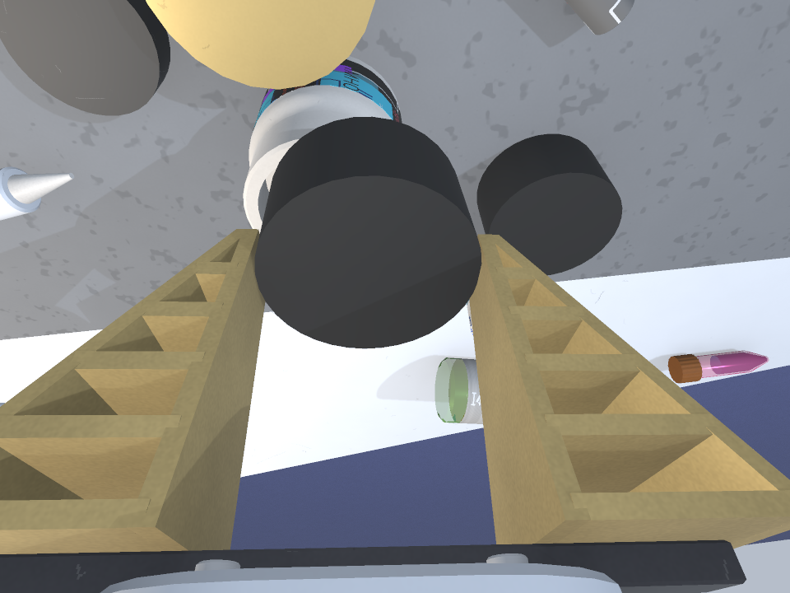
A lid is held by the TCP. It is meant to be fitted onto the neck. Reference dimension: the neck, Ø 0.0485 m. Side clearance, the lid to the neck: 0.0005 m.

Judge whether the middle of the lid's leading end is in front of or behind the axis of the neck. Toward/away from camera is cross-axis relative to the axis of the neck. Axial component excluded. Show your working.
Leading end at (366, 209), neck at (325, 212)
Gap along the axis ≈ 9.7 mm
Pushed straight on, it lands at (366, 189)
Its miss has a component of 25.9 px toward the viewer
Scale that way ≈ 2.77 px/mm
Offset = 25.9 / 2.77 = 9.4 mm
Final answer: In front
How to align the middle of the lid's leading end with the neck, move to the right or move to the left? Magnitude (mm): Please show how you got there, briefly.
Leading end at (366, 209), neck at (325, 212)
Gap along the axis ≈ 9.7 mm
Pushed straight on, it lands at (366, 189)
Its miss has a component of 40.2 px to the right
Scale that way ≈ 3.37 px/mm
Offset = 40.2 / 3.37 = 11.9 mm
Final answer: Left, 11.9 mm
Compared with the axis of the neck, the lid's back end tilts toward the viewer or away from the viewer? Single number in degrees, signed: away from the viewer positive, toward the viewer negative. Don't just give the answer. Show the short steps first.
Leading end at (366, 209)
20 mm back along its center line: (369, 254)
If it were straight, that would be at (367, 258)
The difference has a component of 3.9 px toward the viewer
At about 2.98 px/mm, that's 3.9 / 2.98 = 1.3 mm
Its back end leans asin(1.3 / 20) = 4° that way, so its leading end points away from the viewer
Final answer: -4
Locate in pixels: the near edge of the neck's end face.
(325, 142)
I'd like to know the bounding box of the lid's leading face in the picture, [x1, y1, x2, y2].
[270, 116, 459, 279]
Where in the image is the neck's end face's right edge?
(400, 217)
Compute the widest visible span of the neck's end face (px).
156 px
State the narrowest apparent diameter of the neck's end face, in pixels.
124 px
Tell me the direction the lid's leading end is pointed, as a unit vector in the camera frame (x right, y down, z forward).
[-0.08, -0.69, 0.72]
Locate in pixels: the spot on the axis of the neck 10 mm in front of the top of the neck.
(323, 233)
